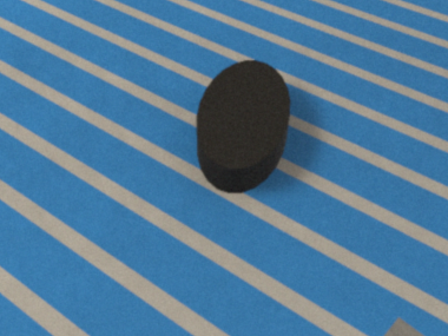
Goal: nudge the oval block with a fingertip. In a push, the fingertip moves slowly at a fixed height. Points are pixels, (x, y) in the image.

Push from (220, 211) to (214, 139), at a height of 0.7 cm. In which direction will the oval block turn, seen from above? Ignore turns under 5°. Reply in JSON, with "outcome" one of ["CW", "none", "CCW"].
{"outcome": "CW"}

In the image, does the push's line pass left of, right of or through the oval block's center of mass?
Left of it
